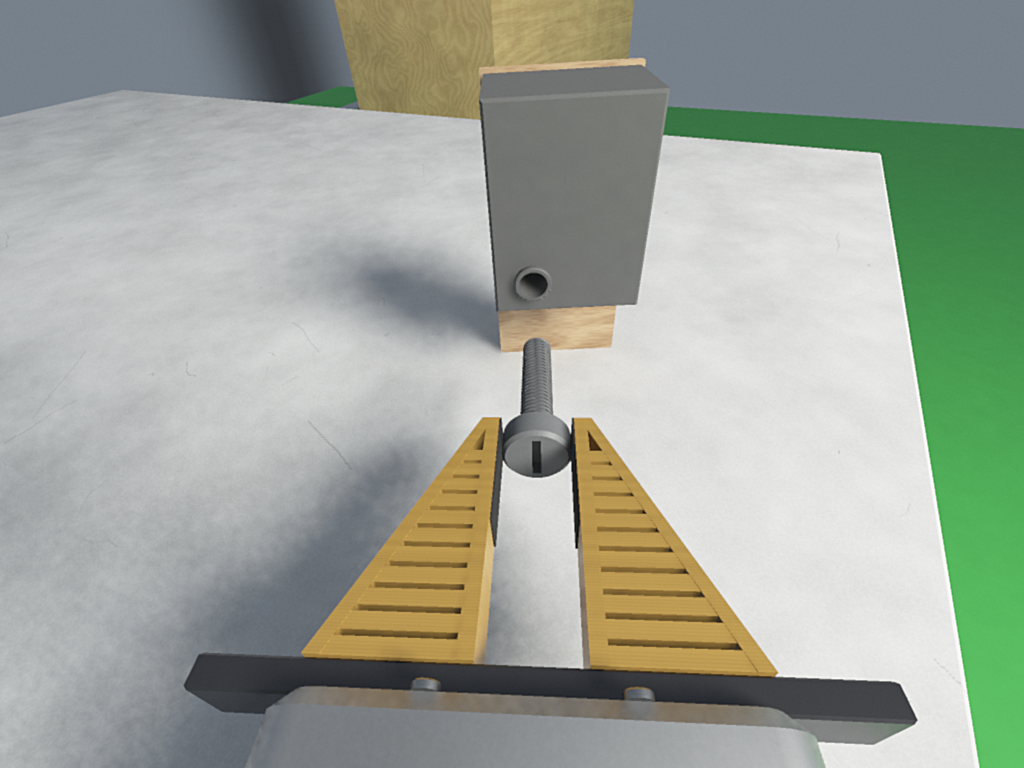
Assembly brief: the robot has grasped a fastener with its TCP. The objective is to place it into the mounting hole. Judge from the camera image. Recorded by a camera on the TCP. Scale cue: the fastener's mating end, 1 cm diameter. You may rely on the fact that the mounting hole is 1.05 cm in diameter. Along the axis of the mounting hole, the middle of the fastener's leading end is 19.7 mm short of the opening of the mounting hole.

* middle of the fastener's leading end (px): (536, 348)
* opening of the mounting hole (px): (533, 285)
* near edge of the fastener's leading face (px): (535, 337)
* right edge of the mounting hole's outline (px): (547, 284)
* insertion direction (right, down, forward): [-0.01, -0.67, 0.74]
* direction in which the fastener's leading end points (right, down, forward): [0.04, -0.64, 0.77]
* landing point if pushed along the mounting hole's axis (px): (534, 316)
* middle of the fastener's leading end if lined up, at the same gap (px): (536, 316)

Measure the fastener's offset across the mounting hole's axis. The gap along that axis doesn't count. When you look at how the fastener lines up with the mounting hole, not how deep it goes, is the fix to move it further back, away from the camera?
No

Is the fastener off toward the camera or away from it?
away

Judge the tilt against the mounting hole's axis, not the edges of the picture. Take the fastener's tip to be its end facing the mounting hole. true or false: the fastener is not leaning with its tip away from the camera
false

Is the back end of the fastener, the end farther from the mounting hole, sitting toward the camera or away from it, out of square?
Toward the camera

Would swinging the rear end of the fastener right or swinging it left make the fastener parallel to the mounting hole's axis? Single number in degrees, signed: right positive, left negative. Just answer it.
3
